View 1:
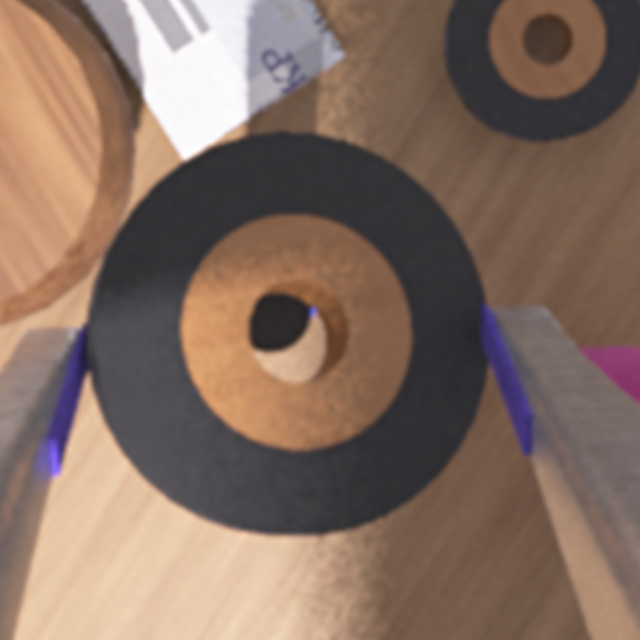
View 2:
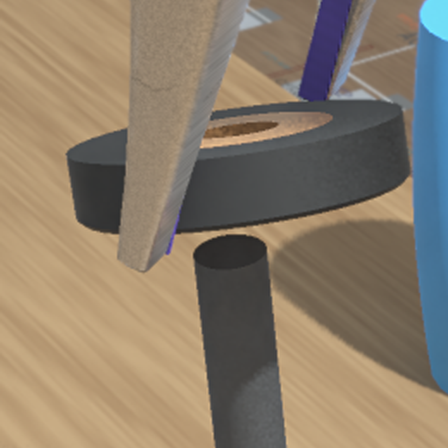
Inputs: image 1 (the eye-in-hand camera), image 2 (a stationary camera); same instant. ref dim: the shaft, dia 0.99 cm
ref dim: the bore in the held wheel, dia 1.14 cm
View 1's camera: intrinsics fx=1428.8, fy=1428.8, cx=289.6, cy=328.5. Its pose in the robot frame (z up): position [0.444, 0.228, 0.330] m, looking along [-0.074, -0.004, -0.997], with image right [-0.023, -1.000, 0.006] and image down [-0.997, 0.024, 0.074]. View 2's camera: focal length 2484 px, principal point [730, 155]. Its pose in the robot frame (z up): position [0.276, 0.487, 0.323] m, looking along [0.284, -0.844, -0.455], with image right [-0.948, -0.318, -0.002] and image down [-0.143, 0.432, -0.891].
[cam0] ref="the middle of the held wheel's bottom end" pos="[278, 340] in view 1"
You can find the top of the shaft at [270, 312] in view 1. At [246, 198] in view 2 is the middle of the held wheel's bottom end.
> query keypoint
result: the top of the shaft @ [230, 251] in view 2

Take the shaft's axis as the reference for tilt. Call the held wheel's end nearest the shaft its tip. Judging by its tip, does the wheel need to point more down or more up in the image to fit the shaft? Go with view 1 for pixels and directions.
up
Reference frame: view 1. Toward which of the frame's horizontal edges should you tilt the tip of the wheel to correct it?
Toward the top edge
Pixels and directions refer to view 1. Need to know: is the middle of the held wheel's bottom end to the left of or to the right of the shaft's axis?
right
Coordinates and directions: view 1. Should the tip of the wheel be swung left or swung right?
It should be swung right.
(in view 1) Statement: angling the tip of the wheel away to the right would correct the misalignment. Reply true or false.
true
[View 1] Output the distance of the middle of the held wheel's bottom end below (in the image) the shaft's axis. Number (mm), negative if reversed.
3
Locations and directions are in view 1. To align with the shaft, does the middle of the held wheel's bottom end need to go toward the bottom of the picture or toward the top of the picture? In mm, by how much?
up, 3 mm
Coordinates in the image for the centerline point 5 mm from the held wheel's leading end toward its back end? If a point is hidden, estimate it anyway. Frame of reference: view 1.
[289, 335]
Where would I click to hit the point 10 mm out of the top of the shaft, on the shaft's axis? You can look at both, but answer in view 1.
[269, 318]
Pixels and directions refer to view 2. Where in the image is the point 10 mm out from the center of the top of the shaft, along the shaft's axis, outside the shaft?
[223, 186]
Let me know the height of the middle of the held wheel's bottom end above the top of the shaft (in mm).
8 mm
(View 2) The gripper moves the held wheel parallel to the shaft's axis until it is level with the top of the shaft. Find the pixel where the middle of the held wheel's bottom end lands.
[251, 251]
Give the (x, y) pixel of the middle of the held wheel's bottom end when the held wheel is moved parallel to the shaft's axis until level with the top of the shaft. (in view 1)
[278, 335]
